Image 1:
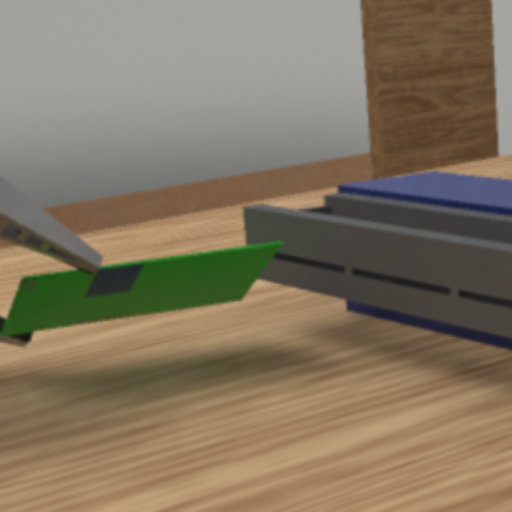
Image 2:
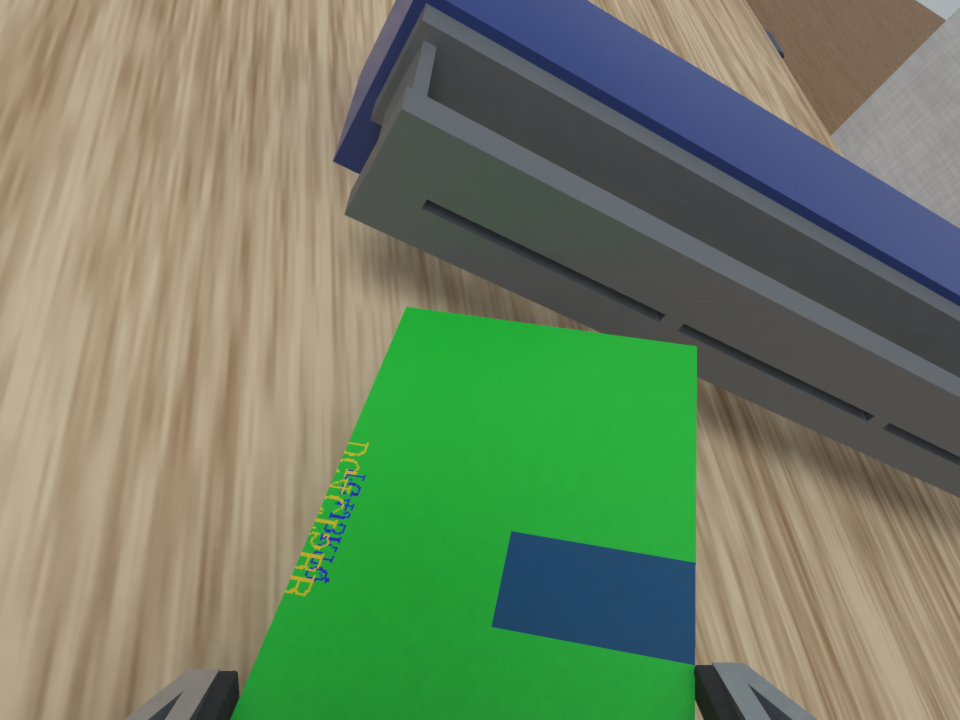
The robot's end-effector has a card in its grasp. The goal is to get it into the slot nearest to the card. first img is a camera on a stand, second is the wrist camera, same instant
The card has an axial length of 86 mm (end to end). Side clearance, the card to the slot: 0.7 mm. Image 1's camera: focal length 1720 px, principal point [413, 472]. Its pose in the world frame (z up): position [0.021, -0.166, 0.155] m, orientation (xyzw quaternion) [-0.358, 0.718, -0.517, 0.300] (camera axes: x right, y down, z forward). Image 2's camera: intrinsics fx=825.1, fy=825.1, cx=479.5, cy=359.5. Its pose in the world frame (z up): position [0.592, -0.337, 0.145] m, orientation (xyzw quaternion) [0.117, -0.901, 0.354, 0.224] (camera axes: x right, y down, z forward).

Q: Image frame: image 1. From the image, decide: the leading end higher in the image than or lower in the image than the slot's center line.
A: Lower

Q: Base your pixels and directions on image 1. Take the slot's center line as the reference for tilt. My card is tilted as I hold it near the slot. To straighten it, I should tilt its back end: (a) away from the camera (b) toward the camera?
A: b

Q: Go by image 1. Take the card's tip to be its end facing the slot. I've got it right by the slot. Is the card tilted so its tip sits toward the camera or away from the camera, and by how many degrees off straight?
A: Tip toward the camera, 9°

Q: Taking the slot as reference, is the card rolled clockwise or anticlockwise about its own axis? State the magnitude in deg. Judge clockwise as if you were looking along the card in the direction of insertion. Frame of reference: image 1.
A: 29 degrees anticlockwise

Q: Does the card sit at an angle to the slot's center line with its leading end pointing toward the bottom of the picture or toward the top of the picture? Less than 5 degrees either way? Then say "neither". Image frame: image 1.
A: neither

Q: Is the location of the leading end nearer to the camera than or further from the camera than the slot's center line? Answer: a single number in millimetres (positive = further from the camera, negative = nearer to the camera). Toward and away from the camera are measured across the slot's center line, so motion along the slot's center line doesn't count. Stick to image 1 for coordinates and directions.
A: -0.1
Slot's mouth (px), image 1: [302, 261]
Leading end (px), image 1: [261, 272]
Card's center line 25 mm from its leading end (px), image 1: [191, 282]
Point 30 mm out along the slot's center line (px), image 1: [225, 274]
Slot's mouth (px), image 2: [549, 264]
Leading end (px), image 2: [548, 327]
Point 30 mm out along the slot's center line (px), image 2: [550, 376]
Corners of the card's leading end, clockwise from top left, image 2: [413, 307], [689, 344], [688, 348], [413, 310]
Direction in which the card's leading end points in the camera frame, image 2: [0.20, -0.66, 0.73]
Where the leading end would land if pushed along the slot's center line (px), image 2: [547, 269]
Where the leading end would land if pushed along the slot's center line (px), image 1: [302, 264]

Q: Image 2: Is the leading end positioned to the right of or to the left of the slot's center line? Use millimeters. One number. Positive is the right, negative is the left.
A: -0.4

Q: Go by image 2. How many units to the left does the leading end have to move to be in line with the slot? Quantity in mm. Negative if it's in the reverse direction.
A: -0.4

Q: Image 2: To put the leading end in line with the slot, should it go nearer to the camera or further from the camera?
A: Nearer

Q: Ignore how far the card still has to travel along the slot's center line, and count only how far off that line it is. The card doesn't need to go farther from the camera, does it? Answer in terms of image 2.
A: No, it doesn't.
